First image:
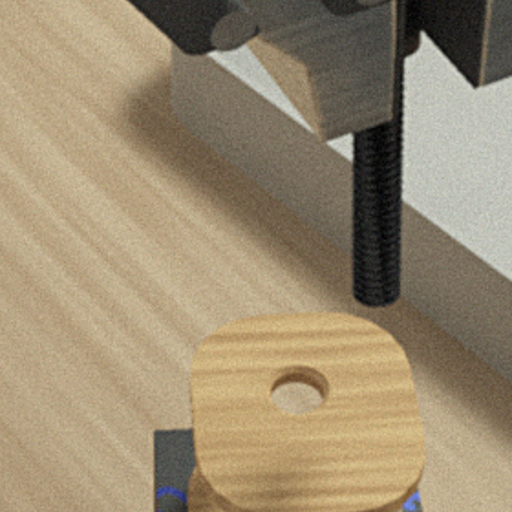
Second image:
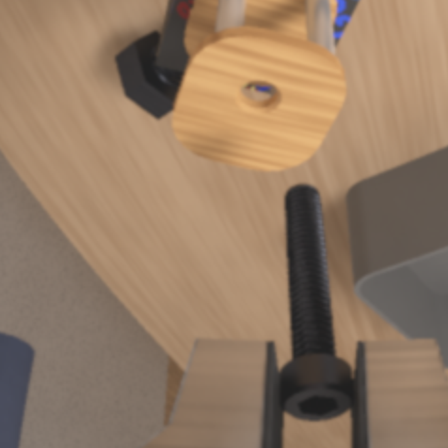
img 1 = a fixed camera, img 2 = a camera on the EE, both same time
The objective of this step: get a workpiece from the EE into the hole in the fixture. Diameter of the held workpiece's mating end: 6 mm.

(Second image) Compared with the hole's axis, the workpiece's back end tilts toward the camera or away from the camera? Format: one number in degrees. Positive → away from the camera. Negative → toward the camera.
-10

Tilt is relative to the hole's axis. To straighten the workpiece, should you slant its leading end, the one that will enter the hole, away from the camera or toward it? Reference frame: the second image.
toward

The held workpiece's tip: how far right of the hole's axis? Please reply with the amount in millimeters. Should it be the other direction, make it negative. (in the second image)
7

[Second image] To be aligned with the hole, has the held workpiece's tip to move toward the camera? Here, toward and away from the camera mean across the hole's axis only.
Yes

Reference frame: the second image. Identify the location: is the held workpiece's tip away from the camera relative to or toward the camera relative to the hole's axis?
Away

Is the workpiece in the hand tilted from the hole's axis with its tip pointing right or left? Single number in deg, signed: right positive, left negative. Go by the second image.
-1
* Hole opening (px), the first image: [297, 389]
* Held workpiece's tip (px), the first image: [376, 294]
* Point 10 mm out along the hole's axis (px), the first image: [301, 335]
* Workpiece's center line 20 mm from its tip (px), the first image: [377, 152]
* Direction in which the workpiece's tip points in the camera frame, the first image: [0.00, 0.87, 0.50]
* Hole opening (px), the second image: [258, 97]
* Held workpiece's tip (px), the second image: [302, 196]
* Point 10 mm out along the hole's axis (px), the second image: [257, 139]
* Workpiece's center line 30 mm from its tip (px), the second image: [313, 346]
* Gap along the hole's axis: 18 mm
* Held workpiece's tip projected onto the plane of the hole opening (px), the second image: [299, 114]
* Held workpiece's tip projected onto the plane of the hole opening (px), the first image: [364, 396]

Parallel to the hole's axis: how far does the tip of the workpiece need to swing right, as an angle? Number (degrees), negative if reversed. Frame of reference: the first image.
-4

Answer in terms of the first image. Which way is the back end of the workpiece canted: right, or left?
It's canted left.

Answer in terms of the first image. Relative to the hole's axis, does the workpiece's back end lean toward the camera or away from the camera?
Away

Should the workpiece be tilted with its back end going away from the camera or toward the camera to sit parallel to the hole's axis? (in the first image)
Toward
